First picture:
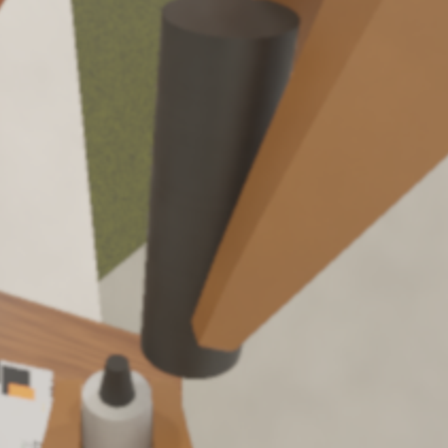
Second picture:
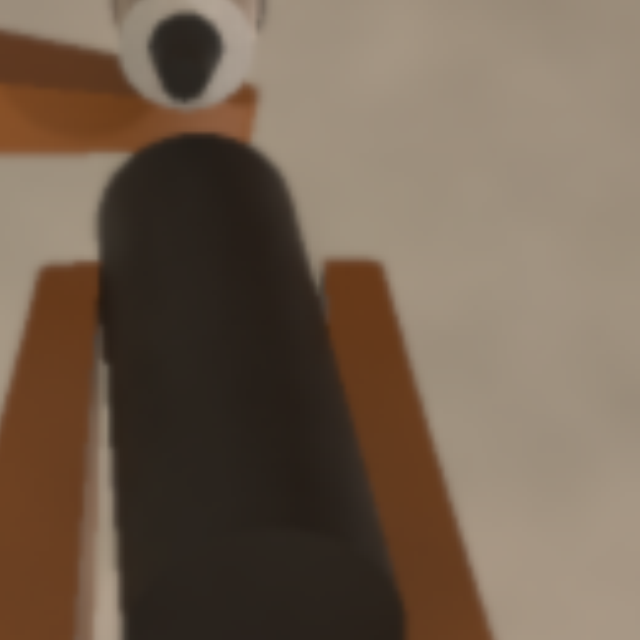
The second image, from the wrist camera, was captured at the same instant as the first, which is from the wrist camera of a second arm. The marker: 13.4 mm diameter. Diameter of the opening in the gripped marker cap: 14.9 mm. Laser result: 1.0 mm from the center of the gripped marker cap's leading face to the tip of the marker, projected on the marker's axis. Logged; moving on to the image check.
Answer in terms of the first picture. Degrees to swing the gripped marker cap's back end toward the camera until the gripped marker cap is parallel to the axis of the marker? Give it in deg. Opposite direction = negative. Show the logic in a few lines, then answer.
Leading end at (190, 346)
50 mm back along its center line: (225, 51)
If it were straight, that would be at (219, 67)
The difference has a component of 18.4 px away from the camera
At about 3.66 px/mm, that's 18.4 / 3.66 = 5.0 mm
Its back end leans asin(5.0 / 50) = 6° that way, so its leading end points toward the camera
So: 6

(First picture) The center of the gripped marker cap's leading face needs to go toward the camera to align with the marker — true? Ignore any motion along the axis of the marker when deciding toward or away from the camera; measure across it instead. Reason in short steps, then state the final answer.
The first picture: leading end at (190, 346), marker at (117, 362)
The second picture: leading end at (195, 220), marker at (183, 80)
Let g be the gap along the axis, d the offset away from the first picture's camera, and s the offset to the right in the first picture
s ≈ 12.3 mm
In the first picture it looks 2.8 mm out along the axis: 0.68 g + 0.73 d - 0.05 s = 2.8
In the second picture it looks 1.8 mm across the axis (right is positive): 0.99 d - 0.16 s = 1.8
Solving: g = 0.9 mm, d = 3.8 mm
So: Yes
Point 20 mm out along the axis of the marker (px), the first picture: (118, 272)
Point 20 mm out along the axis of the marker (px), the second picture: (178, 177)
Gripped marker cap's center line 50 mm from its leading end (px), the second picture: (257, 594)
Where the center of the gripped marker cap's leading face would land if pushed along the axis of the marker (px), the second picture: (195, 215)
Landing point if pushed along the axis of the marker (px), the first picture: (189, 350)

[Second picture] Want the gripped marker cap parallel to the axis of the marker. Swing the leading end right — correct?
Yes

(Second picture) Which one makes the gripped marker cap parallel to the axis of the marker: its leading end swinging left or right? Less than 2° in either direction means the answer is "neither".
Right

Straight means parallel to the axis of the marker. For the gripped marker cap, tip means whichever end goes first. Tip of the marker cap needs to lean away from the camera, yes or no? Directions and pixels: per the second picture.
Yes
